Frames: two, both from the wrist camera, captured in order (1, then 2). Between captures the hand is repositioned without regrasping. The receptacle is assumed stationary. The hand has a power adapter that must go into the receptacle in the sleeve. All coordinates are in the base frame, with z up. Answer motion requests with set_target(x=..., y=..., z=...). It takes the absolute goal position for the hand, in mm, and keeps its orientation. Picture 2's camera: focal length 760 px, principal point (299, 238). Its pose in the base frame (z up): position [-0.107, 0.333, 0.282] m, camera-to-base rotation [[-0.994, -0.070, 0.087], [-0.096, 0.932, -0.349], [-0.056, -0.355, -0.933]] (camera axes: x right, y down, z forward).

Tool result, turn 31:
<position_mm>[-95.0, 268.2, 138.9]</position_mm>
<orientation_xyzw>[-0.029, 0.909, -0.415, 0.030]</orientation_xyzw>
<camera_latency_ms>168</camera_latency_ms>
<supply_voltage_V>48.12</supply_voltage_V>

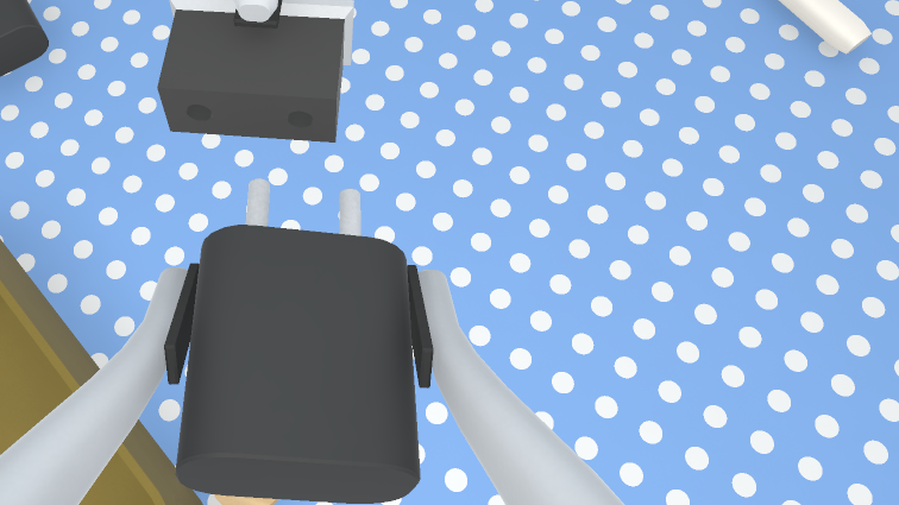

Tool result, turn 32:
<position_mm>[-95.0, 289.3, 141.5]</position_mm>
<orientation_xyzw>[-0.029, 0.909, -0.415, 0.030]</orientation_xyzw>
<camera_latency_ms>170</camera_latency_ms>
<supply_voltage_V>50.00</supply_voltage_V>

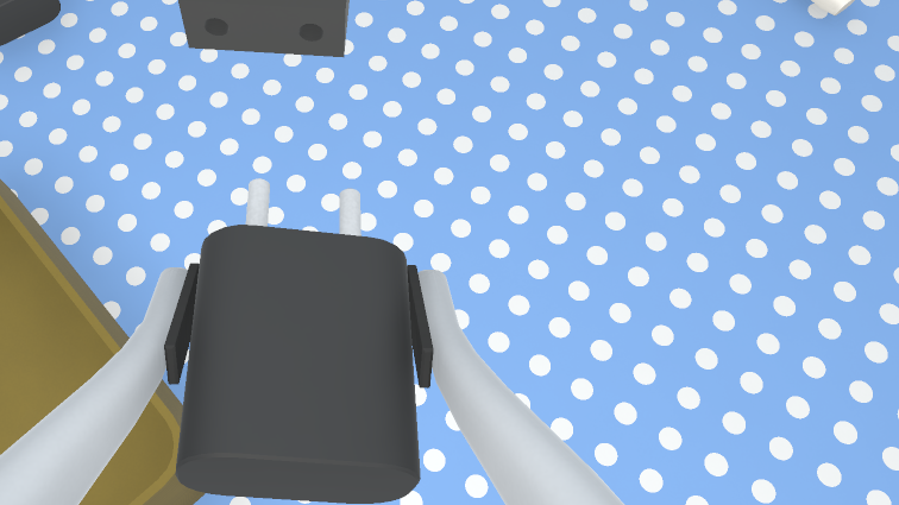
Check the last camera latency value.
170 ms
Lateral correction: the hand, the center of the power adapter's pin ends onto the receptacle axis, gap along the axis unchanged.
set_target(x=-85.2, y=286.7, z=162.5)
